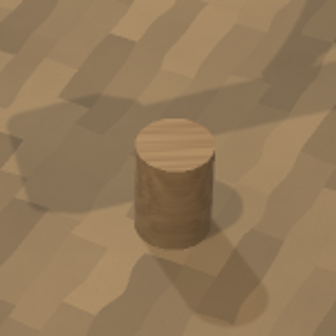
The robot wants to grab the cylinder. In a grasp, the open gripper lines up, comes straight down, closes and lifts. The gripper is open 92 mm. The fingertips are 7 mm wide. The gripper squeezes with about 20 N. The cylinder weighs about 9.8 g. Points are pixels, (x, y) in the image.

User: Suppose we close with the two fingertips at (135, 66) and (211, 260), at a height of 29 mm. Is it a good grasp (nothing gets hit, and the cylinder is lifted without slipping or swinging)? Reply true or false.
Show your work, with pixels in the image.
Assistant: Way in: clear.
The fingers overlap it by 6 mm from their tips.
Width at the pads: 24 mm
Once gripped, the pads press on it head-on.
Weight: about 9.8 g
Center of mass: (173, 184), 1 mm horizontally from the middle of where it's gripped
The pads can hold that.
Answer: true
